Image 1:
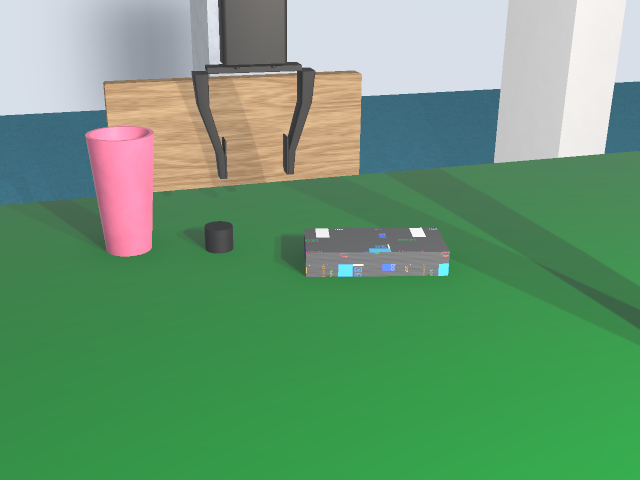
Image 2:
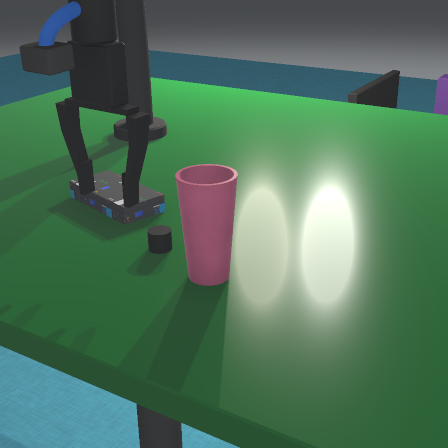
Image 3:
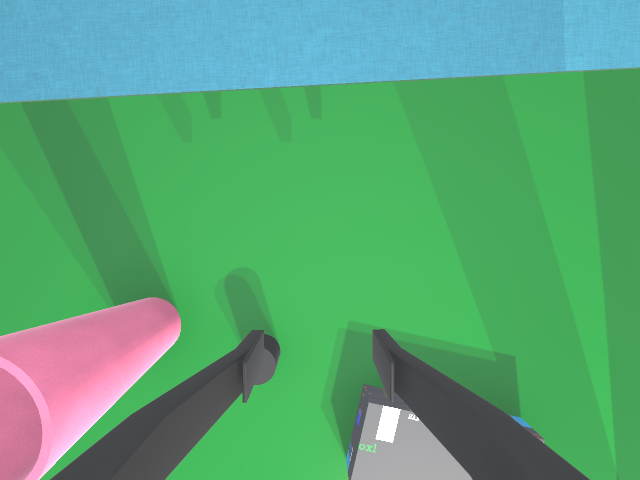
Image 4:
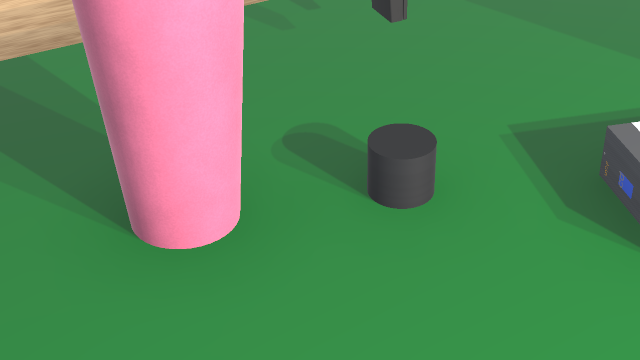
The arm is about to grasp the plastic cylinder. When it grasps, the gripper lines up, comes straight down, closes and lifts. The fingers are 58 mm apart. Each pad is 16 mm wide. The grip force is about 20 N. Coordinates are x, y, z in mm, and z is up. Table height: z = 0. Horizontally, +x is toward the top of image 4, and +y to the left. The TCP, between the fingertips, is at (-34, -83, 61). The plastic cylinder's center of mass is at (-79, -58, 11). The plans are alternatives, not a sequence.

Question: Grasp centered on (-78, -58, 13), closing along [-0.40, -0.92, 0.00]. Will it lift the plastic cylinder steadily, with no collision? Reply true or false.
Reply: true

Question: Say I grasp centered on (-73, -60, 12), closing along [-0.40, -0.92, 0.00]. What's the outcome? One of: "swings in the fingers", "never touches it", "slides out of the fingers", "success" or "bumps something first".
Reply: success

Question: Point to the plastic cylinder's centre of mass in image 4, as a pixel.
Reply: (401, 165)

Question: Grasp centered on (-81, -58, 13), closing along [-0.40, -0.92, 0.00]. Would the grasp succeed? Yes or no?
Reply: Yes

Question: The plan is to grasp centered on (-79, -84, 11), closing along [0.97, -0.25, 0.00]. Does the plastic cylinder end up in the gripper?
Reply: No.

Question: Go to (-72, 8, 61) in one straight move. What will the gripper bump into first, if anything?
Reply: The cup

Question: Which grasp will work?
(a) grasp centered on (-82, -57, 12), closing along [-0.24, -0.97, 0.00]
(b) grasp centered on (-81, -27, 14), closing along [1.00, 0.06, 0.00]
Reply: (a)

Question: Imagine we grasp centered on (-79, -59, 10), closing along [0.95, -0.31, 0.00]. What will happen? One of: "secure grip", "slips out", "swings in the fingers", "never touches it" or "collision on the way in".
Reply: secure grip

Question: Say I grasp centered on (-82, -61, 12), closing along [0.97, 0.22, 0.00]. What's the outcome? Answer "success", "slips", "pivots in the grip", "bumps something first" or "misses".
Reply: success

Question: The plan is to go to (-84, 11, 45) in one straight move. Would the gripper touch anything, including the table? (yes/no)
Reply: yes

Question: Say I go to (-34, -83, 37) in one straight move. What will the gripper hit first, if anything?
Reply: Nothing

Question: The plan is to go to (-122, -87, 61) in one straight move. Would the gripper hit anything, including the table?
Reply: No.
